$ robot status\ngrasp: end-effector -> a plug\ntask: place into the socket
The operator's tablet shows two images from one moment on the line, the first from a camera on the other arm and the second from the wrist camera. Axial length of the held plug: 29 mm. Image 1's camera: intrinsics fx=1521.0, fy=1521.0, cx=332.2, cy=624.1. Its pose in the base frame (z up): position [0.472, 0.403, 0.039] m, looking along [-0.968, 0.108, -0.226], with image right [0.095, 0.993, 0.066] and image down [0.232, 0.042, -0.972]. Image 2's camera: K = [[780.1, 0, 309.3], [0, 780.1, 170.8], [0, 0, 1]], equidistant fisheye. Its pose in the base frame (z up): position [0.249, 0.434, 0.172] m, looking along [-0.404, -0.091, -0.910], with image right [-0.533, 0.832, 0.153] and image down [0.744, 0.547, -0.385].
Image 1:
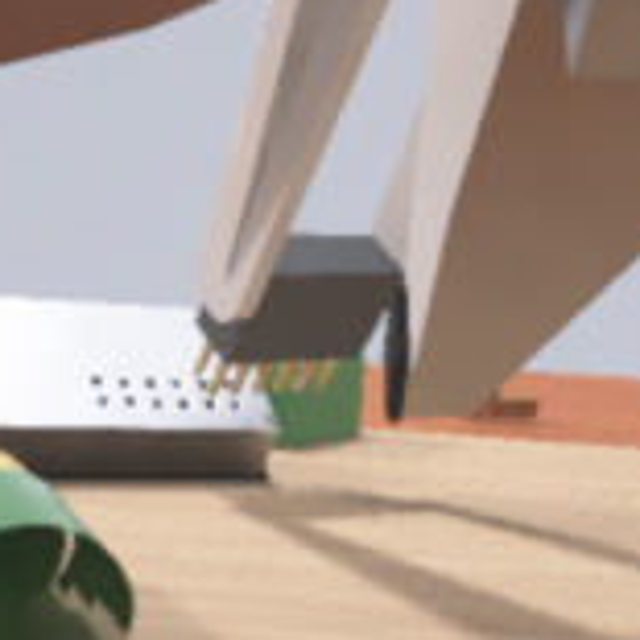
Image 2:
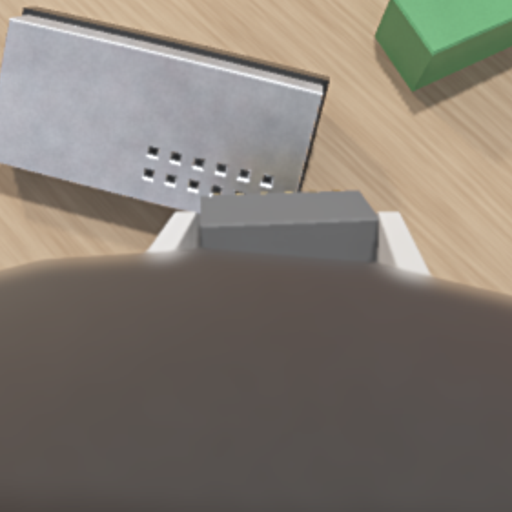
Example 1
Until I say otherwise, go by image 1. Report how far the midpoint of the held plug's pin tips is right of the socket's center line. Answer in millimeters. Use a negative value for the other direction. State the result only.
14.5
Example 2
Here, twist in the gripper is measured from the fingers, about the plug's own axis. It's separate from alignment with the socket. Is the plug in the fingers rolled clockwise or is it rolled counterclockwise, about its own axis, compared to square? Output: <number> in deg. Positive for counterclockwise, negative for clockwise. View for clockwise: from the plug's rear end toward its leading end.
0
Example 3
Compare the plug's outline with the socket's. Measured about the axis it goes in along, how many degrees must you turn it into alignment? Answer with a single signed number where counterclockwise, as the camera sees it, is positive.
-14 degrees
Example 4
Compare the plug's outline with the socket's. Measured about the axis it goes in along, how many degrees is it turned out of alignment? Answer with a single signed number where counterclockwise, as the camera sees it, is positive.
+14 degrees
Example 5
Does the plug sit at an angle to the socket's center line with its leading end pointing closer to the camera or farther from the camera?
Closer
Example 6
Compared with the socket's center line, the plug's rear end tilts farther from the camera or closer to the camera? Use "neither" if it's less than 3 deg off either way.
Farther
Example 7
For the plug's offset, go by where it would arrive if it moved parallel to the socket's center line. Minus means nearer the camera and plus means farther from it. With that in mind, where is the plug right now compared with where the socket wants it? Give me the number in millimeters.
+6.7 mm
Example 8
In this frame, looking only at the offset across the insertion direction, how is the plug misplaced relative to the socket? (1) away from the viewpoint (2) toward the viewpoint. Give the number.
1
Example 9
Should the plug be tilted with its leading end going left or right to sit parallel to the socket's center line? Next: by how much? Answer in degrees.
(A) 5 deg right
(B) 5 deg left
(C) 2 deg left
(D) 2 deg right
A
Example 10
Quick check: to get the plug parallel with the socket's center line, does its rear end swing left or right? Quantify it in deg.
Left, 5 deg
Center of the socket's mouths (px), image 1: [168, 393]
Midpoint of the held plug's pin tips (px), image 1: [258, 380]
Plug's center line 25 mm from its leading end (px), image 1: [315, 271]
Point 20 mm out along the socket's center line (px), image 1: [197, 307]
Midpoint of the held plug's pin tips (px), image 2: [276, 207]
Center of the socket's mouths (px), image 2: [207, 177]
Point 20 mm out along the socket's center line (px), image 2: [194, 204]
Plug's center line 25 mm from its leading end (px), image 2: [288, 245]
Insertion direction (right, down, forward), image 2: [0.00, -0.25, 0.97]
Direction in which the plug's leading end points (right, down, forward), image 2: [-0.13, -0.23, 0.96]
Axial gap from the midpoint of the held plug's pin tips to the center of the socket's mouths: 4.8 mm
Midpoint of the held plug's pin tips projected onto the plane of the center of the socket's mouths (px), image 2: [277, 200]
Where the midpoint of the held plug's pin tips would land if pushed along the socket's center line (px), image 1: [250, 399]
